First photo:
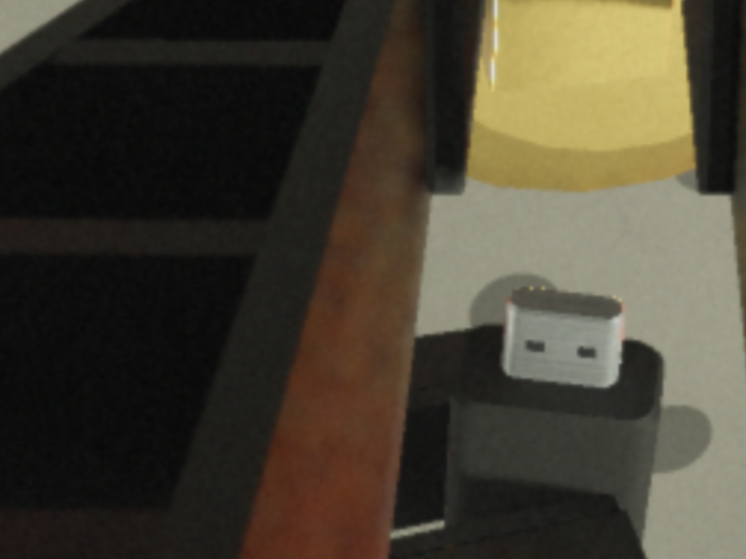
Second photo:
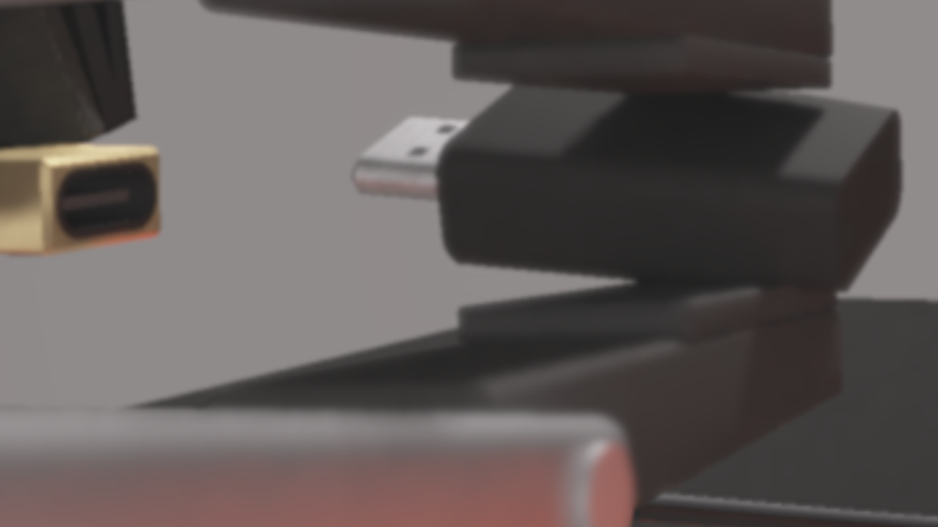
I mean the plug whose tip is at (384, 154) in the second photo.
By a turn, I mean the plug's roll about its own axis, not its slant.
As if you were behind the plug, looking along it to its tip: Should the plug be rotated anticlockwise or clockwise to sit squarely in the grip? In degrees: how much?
Clockwise, 23°

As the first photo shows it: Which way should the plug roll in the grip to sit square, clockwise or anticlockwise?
Anticlockwise
